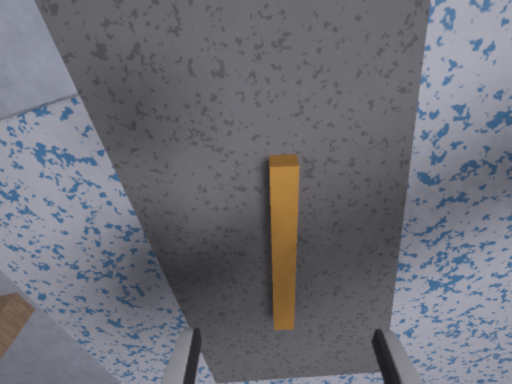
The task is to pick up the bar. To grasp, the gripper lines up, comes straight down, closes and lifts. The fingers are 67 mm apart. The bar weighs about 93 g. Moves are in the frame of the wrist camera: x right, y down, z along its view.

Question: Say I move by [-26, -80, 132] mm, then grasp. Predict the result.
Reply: A finger hits the bar on the way in.

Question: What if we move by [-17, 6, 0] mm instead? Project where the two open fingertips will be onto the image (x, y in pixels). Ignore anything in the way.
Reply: [156, 348] and [327, 349]

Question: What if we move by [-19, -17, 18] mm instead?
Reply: [166, 278] and [315, 278]
